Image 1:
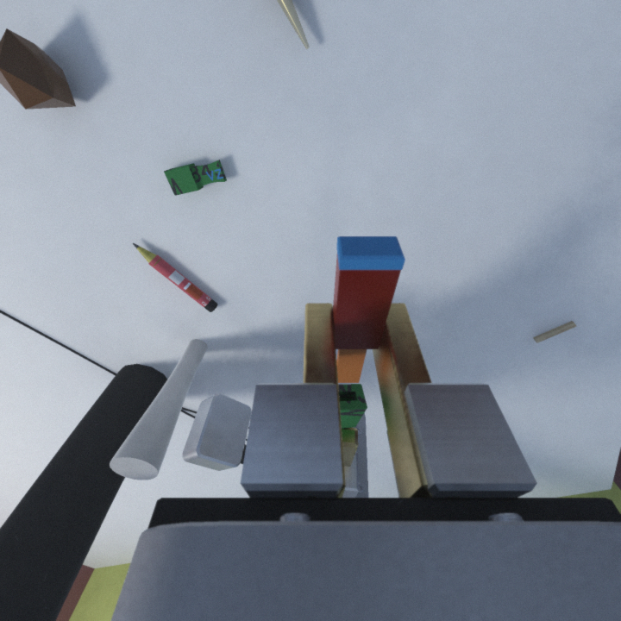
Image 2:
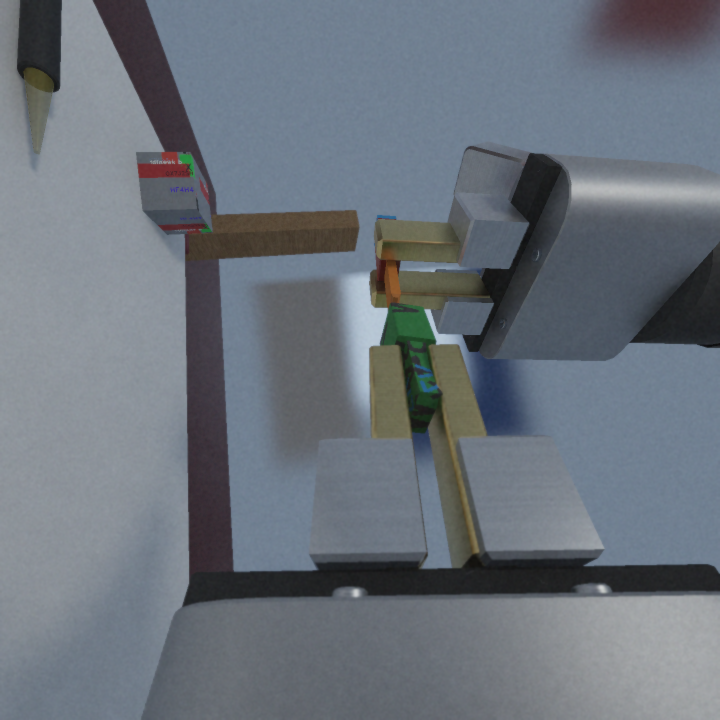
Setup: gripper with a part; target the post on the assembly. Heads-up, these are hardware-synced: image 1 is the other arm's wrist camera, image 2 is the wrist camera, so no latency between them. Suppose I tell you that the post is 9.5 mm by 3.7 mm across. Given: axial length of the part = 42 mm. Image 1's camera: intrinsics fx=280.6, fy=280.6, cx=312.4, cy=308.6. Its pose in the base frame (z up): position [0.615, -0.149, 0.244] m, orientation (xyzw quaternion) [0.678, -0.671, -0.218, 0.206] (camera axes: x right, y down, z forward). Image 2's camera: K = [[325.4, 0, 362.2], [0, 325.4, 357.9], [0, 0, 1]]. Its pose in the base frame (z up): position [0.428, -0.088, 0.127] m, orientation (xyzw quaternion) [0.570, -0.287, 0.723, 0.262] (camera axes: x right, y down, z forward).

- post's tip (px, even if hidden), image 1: [346, 380]
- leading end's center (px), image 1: [345, 396]
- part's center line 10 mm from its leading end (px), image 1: [340, 406]
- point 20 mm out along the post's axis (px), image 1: [343, 401]
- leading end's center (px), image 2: [400, 326]
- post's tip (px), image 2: [394, 305]
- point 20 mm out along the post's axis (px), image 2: [398, 341]
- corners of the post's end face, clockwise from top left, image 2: [393, 297], [398, 297], [395, 313], [390, 313]
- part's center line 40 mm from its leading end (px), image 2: [421, 407]
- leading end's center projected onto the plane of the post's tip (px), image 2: [398, 306]
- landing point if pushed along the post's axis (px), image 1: [347, 383]
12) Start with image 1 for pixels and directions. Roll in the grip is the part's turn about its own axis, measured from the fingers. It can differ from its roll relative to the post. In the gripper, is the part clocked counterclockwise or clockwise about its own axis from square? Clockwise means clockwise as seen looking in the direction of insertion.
clockwise
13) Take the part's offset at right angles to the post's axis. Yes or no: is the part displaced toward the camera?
Yes
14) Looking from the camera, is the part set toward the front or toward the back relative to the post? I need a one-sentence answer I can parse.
It is set toward the front.
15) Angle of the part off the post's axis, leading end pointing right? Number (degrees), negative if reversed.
+8
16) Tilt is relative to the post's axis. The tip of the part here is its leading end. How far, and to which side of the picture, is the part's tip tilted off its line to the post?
8° to the right
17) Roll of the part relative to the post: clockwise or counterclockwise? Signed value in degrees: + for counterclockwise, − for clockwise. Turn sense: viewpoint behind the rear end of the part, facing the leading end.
-6
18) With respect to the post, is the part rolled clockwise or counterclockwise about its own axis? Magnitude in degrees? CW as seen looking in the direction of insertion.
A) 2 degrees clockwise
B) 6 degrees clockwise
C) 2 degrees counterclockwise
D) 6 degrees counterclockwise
B
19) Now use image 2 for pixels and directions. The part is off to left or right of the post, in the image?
Right
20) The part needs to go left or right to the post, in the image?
Left
